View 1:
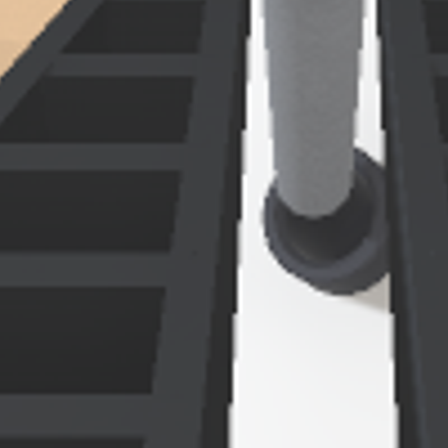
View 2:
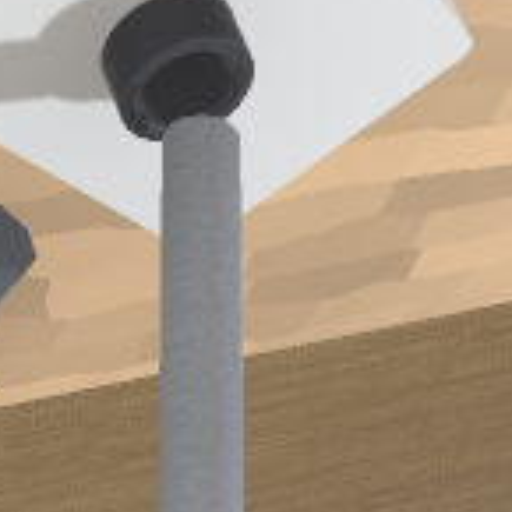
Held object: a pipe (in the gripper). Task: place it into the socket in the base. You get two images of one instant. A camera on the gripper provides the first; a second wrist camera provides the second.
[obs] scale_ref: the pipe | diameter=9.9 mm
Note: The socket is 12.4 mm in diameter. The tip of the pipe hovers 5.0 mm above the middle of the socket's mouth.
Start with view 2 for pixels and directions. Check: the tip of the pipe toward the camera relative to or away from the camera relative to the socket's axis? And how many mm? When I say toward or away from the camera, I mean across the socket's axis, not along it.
away, 2.9 mm

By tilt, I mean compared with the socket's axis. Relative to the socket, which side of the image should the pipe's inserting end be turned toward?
Left

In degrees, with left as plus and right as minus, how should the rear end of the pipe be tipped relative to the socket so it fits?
-19°

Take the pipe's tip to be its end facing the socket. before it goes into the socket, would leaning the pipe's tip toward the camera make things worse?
no

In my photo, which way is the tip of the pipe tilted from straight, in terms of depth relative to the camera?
Away from the camera
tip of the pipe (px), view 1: x=313, y=177
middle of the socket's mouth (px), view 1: x=325, y=210
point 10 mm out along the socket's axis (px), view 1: x=299, y=191
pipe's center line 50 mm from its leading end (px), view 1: x=313, y=52
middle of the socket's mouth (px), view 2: x=188, y=93
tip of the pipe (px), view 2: x=201, y=141
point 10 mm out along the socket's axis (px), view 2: x=215, y=158
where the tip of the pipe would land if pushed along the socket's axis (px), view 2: x=187, y=110
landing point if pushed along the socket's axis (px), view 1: x=326, y=186
